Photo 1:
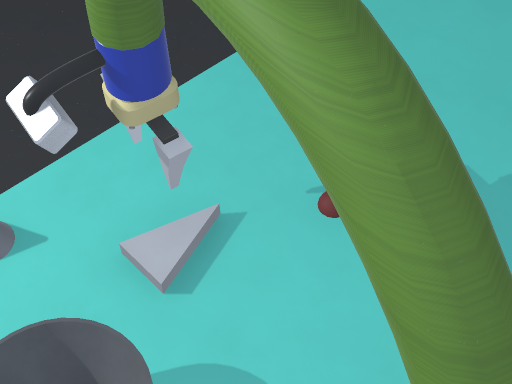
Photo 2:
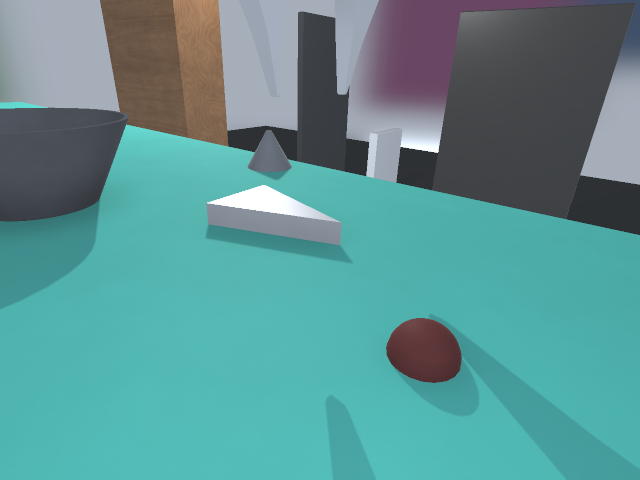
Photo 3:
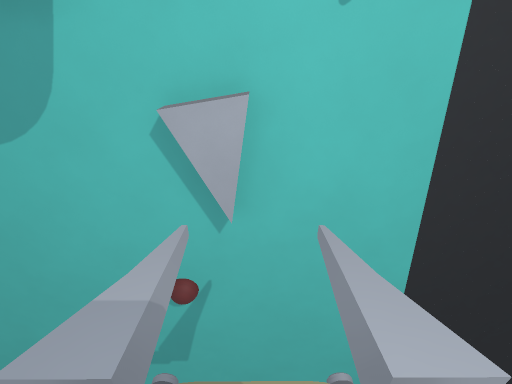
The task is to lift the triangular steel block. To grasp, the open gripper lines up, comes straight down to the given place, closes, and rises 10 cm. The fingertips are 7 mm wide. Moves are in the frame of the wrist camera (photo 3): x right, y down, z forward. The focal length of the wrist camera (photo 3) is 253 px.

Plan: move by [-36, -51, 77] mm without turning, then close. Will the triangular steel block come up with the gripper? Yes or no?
Yes
